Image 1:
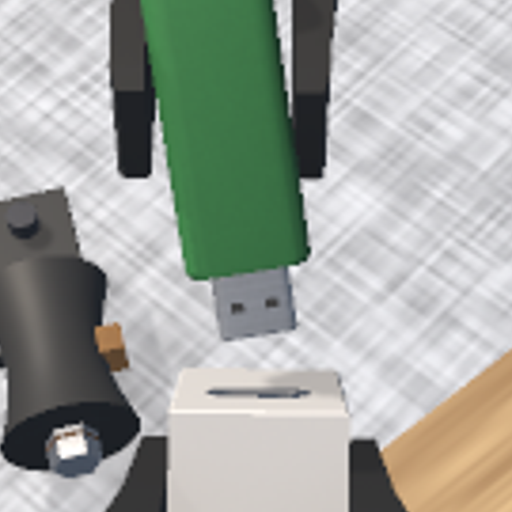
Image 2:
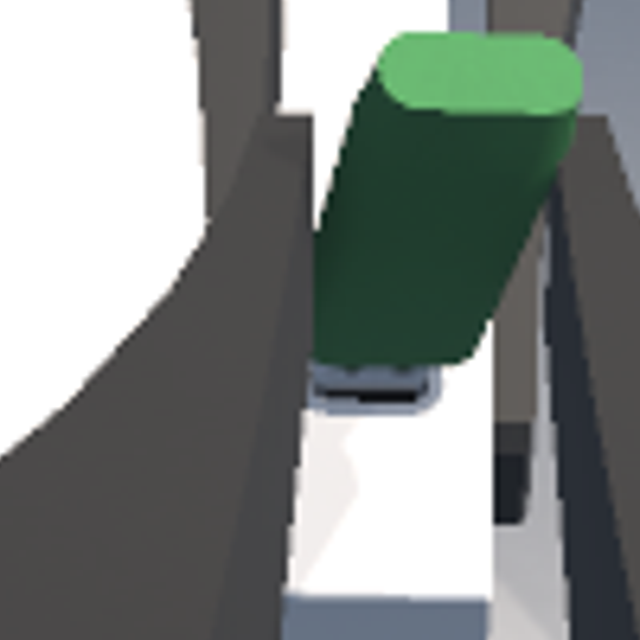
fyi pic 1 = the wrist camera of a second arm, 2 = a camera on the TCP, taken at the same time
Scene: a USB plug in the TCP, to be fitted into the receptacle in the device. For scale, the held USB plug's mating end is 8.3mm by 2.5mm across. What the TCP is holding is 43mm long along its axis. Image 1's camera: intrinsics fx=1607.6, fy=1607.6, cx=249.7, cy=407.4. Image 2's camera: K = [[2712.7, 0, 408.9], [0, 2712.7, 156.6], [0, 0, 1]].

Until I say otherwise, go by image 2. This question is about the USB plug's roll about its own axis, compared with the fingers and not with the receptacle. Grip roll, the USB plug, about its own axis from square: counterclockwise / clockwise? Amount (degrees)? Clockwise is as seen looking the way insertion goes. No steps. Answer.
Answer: 4° counterclockwise
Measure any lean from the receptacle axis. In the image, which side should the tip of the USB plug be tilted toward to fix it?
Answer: Right
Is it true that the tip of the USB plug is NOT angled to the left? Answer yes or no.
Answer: no
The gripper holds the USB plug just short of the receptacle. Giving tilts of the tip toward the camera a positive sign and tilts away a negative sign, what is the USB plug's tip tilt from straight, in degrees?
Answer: +2°
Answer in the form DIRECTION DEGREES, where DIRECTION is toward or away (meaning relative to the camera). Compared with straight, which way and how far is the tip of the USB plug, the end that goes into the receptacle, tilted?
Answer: toward 2
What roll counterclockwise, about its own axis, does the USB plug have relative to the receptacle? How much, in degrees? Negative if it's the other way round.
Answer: 4
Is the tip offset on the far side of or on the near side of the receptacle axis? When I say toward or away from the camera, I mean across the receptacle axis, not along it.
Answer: near side
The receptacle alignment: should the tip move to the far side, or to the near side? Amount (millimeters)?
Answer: 1.7 mm to the far side
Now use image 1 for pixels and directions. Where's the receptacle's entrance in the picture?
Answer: (259, 392)
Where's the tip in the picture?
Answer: (259, 334)
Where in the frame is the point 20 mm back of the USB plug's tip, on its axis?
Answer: (229, 145)
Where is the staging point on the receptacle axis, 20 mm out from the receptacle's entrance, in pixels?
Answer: (262, 202)
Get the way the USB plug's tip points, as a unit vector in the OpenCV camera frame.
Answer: [0.15, 0.96, 0.22]
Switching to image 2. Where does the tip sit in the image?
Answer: (369, 373)
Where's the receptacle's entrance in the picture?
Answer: (369, 382)
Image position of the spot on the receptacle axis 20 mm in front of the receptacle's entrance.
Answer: (365, 271)
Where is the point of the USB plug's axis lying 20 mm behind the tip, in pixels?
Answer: (416, 247)
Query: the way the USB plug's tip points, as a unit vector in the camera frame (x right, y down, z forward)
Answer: [-0.17, 0.48, 0.86]
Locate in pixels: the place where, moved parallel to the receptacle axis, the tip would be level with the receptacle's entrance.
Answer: (370, 403)
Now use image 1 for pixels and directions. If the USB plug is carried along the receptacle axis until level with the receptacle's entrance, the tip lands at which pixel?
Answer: (258, 390)
